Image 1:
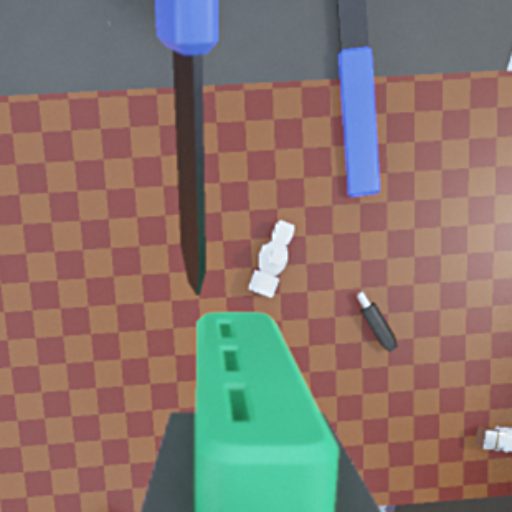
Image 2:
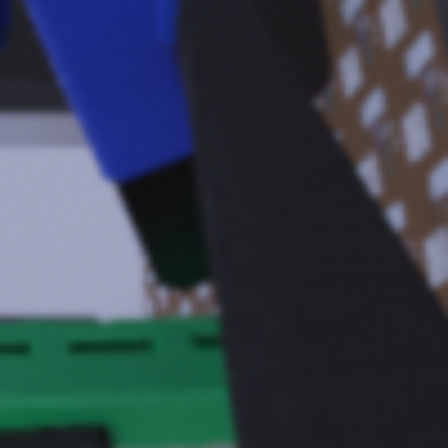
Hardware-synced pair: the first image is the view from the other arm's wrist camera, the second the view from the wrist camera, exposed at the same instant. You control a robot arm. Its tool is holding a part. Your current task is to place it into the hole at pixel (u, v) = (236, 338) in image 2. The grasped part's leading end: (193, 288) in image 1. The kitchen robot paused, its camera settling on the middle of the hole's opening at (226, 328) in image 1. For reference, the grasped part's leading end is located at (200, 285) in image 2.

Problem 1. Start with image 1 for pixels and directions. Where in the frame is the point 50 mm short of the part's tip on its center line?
(186, 57)
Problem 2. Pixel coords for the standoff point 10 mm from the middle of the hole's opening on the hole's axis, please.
(226, 289)
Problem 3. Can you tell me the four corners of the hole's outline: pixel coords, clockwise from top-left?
(219, 320), (230, 320), (233, 337), (221, 337)
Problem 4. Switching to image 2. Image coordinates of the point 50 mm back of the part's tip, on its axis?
(154, 159)
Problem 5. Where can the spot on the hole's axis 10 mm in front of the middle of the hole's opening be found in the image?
(240, 318)
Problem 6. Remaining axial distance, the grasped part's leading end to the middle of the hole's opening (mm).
11.8 mm
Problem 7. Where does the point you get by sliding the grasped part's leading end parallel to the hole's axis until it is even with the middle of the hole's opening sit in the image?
(196, 309)
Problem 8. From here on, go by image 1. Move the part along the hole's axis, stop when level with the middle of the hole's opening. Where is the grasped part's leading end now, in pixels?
(193, 336)
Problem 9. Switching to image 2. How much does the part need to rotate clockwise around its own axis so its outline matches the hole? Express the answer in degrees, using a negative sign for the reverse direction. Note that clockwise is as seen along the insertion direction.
+15
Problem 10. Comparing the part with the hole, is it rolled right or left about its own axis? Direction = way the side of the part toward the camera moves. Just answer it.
Right
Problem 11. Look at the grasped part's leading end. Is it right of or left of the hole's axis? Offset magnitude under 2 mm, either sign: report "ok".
Left
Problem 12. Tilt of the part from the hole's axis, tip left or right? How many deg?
Right, 14 degrees
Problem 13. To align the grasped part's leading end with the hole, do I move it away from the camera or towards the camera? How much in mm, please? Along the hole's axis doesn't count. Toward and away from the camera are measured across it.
Towards, 5.9 mm
